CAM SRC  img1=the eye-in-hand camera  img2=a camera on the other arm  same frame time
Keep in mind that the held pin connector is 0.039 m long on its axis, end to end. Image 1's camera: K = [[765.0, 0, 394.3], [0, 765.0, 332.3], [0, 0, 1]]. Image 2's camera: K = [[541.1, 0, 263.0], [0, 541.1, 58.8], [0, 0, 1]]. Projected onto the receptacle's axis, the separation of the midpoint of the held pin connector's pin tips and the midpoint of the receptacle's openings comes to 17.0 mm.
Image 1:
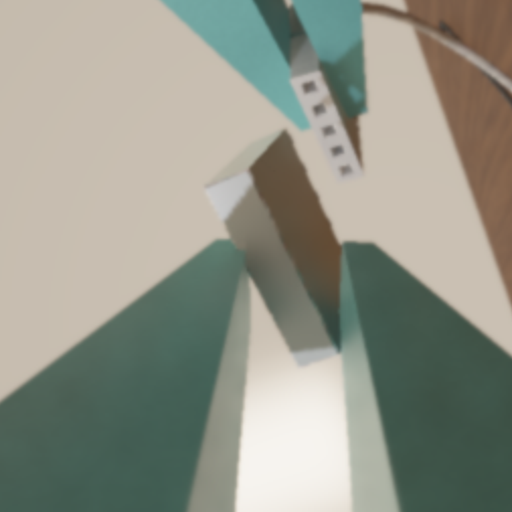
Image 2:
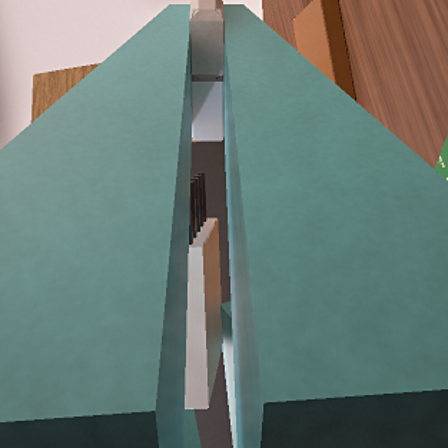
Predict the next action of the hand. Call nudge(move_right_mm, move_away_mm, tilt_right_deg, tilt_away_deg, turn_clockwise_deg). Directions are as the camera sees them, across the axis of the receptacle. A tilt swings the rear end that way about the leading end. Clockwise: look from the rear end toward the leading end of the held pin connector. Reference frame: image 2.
nudge(2.9, 1.4, -1, 31, 7)
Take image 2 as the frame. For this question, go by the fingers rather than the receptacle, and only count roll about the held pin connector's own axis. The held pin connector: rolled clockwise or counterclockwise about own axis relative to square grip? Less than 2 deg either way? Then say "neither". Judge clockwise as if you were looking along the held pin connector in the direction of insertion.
Counterclockwise
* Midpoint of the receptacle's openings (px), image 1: (329, 131)
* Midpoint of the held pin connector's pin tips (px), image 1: (314, 195)
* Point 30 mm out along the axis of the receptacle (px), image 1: (335, 255)
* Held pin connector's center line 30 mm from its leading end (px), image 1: (285, 252)
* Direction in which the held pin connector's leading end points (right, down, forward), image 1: [0.03, -0.42, 0.91]
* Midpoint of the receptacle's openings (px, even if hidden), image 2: (207, 103)
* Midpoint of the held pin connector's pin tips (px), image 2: (194, 178)
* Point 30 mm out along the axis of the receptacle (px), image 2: (208, 221)
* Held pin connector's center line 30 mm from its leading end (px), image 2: (200, 328)
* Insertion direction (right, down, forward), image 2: [0.04, -0.90, -0.43]
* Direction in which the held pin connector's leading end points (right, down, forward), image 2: [-0.05, -0.99, 0.09]
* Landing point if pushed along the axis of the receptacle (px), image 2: (192, 107)
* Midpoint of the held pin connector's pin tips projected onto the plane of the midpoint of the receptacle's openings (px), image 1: (312, 129)
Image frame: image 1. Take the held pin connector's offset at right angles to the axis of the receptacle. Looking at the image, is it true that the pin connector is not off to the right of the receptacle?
Yes
